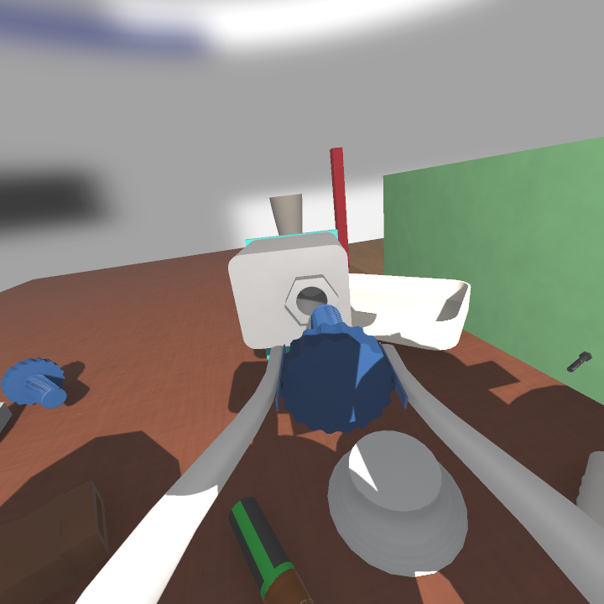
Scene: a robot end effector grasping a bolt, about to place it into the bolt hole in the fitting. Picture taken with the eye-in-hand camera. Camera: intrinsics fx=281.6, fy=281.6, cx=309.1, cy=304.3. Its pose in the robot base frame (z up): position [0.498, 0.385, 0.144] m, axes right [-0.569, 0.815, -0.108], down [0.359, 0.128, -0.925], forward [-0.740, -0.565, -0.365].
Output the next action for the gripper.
Shift the bolt 6.6 mm left and 5.6 mm to the near side. Then push it straight in.
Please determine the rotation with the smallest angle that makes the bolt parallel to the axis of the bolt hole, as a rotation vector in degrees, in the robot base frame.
[0, 0, 0]
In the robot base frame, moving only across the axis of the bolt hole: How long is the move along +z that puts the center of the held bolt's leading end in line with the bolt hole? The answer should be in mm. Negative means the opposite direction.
5.5
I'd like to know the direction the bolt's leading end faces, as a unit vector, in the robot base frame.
[-0.81, -0.58, 0.00]
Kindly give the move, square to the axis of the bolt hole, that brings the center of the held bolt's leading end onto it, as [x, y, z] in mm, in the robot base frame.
[3.8, -5.4, 5.5]
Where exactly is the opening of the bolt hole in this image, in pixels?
(311,301)
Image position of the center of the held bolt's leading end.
(325,317)
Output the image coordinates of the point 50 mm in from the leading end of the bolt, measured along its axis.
(334,374)
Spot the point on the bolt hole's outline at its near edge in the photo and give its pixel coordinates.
(310,286)
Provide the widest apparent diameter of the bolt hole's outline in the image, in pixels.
31 px
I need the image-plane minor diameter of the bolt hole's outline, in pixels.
29 px
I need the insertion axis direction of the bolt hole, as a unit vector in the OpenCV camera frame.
[-0.01, -0.37, 0.93]
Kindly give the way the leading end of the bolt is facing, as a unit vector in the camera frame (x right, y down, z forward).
[-0.01, -0.37, 0.93]
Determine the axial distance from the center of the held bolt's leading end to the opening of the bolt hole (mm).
11.3 mm
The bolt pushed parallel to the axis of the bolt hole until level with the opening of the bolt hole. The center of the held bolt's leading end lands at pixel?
(324,309)
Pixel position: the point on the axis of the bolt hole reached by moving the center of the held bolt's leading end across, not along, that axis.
(312,309)
